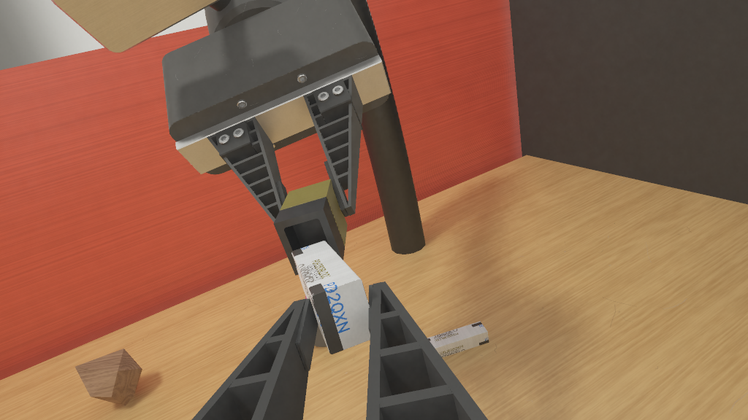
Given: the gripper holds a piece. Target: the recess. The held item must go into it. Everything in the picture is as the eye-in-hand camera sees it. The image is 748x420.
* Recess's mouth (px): (308, 243)
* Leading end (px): (314, 266)
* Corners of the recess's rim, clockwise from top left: (283, 228), (318, 217), (333, 257), (299, 267)
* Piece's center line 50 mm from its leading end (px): (337, 303)
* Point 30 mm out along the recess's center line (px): (298, 280)
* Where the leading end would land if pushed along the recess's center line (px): (316, 261)
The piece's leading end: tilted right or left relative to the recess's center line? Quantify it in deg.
Left, 9.9°
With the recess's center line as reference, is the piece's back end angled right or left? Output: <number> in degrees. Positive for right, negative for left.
9.9
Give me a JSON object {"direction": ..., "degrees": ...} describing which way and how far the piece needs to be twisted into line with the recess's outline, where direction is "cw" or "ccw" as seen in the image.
{"direction": "ccw", "degrees": 3.4}
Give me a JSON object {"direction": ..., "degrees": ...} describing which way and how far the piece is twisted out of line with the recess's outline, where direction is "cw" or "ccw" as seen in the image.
{"direction": "cw", "degrees": 3.4}
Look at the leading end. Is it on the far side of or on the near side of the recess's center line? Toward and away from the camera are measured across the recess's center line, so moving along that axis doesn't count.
Far side
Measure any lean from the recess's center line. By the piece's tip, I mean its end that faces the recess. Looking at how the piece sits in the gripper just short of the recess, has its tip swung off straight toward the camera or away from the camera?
Its tip has swung 18.6° away from the camera.
